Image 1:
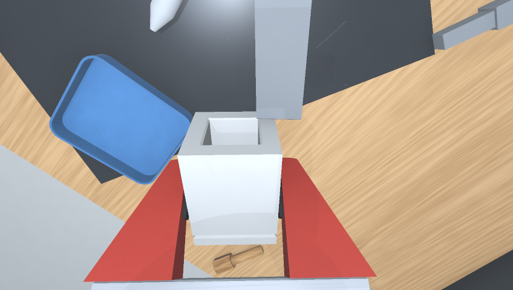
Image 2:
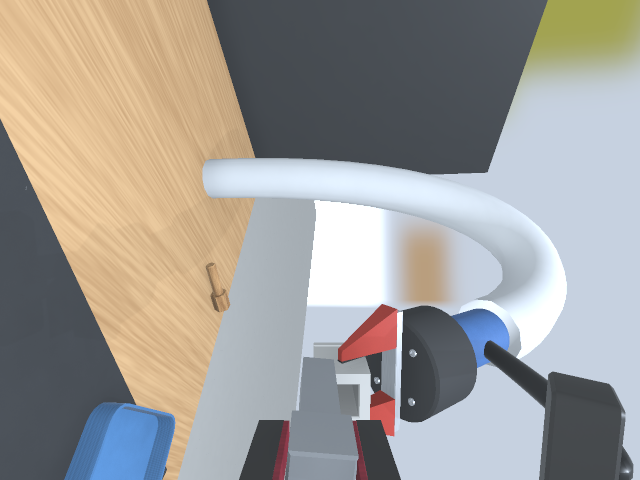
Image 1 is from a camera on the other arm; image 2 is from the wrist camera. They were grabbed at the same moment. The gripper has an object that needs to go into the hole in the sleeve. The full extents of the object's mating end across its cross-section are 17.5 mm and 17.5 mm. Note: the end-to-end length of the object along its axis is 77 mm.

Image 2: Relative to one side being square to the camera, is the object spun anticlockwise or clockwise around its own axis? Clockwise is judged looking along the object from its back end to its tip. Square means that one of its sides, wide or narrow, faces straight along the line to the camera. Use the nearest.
clockwise
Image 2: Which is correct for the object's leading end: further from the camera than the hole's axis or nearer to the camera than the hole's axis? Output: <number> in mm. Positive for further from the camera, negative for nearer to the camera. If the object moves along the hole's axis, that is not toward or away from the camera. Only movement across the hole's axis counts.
-19.6
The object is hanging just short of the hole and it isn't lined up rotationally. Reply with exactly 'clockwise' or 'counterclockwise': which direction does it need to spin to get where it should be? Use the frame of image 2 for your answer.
counterclockwise
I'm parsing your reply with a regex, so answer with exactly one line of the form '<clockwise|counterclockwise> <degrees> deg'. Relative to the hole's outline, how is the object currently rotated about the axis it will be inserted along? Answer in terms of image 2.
clockwise 6 deg
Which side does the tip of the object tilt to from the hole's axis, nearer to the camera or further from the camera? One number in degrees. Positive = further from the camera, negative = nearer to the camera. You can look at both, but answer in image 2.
-1
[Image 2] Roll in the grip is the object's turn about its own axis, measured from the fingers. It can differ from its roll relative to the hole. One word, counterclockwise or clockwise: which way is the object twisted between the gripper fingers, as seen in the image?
clockwise
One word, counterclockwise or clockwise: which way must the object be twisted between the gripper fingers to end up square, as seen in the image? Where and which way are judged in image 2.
counterclockwise
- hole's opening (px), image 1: (232, 130)
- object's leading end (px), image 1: (278, 110)
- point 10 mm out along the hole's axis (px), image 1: (231, 105)
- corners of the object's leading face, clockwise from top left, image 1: (259, 101), (298, 102), (301, 120), (256, 119)
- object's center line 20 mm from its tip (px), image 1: (280, 61)
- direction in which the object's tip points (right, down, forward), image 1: [0.02, 0.84, 0.54]
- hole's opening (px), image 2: (341, 401)
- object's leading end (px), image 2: (317, 372)
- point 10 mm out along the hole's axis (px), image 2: (342, 411)
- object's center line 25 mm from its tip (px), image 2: (317, 397)
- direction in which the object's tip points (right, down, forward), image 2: [-0.02, -0.12, 0.99]
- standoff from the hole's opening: 1.5 mm
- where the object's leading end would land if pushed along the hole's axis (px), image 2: (317, 370)
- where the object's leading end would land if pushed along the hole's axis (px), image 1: (278, 113)
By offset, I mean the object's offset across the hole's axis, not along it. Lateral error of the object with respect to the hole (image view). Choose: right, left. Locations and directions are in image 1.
Right
